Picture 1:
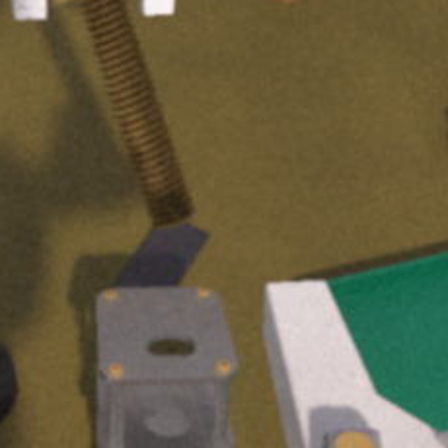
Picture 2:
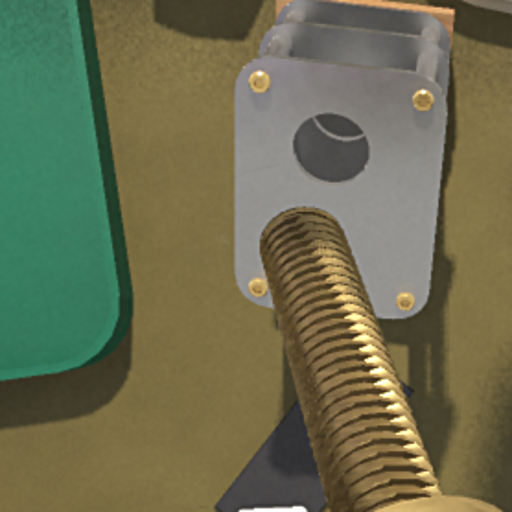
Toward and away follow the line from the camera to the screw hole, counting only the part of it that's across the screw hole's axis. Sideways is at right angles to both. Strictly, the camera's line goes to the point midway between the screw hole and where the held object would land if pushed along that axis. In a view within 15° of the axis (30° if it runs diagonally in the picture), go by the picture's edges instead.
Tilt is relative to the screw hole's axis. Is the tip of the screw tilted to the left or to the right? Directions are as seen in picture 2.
The tip is tilted to the left.

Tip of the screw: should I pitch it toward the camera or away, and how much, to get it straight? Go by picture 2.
Away, 3°

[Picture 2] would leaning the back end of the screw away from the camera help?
no

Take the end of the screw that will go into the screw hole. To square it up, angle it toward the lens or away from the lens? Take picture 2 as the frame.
Away from the lens
